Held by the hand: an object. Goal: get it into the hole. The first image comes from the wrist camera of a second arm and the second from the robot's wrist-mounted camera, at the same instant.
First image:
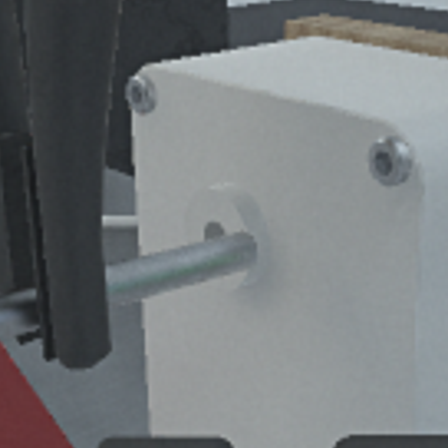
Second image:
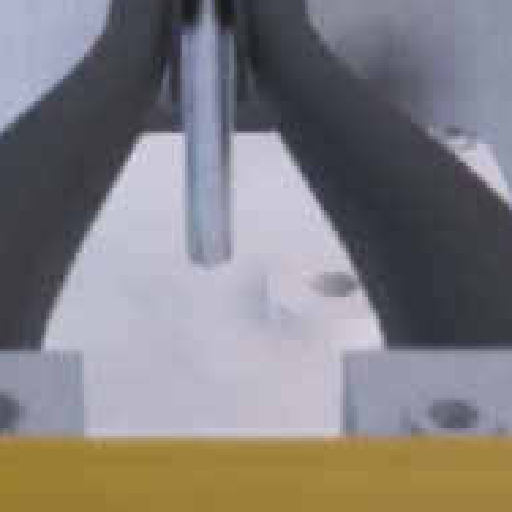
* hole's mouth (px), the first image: [216, 239]
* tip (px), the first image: [248, 249]
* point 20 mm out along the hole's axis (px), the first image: [115, 269]
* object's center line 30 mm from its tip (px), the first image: [77, 295]
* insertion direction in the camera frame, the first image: [0.75, -0.24, 0.62]
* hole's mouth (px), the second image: [334, 284]
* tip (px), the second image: [209, 257]
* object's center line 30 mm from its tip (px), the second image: [207, 39]
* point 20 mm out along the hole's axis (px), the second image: [337, 145]
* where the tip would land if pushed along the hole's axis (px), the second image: [210, 302]
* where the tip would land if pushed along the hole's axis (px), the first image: [280, 239]
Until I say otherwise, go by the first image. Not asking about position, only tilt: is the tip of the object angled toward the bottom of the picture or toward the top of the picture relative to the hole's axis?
down
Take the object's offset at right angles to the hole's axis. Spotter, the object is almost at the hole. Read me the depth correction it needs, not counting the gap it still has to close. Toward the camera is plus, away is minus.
-16.5 mm
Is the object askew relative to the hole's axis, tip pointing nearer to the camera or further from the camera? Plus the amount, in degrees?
further, 0.6°
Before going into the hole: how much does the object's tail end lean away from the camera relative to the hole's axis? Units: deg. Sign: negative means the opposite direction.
-0.6
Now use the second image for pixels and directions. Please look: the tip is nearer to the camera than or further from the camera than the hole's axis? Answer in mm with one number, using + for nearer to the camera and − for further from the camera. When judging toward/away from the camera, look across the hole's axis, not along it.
5.1
